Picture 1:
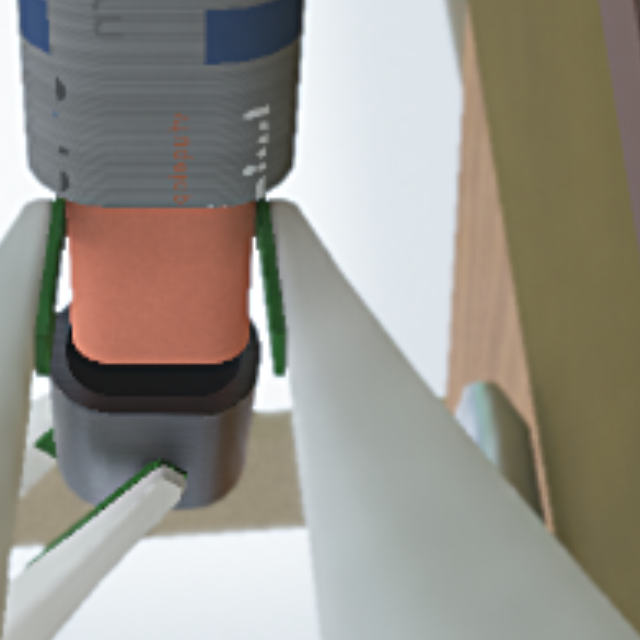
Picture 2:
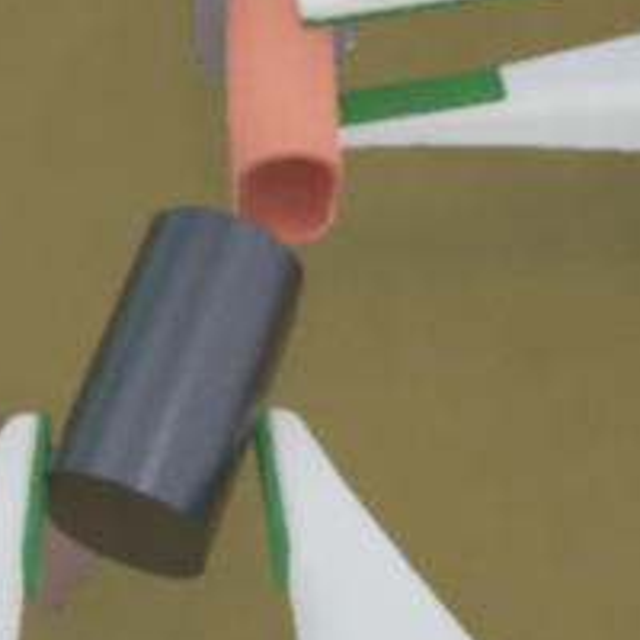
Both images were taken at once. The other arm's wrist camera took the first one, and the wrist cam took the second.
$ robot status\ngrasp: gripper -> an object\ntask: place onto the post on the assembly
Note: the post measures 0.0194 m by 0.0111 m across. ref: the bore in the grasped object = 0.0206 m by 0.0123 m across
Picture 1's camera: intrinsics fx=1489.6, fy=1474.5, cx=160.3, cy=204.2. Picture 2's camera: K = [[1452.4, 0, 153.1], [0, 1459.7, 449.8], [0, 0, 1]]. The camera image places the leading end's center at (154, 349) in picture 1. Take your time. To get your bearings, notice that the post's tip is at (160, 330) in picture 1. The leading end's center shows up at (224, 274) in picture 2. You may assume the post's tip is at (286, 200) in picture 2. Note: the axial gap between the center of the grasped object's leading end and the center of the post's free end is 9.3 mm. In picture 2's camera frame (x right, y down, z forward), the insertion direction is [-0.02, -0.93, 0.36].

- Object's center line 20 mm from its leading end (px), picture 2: (159, 437)
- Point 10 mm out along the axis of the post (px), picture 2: (291, 282)
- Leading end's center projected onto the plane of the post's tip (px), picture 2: (221, 198)
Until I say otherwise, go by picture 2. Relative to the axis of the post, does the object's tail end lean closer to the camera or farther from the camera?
Closer
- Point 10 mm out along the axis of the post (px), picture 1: (160, 395)
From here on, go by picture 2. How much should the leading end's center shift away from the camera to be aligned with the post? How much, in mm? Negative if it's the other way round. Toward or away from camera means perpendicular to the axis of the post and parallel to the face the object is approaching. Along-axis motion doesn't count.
1.4
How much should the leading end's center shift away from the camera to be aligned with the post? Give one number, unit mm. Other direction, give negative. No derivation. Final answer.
1.4
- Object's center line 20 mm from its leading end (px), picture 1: (152, 418)
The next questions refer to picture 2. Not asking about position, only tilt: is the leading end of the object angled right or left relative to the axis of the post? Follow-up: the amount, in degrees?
21.2° right
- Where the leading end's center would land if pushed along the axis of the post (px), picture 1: (153, 288)
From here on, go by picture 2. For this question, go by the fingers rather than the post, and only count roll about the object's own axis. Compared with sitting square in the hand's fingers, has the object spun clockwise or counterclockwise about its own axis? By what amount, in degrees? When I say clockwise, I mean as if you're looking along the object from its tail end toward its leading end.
0.2° clockwise
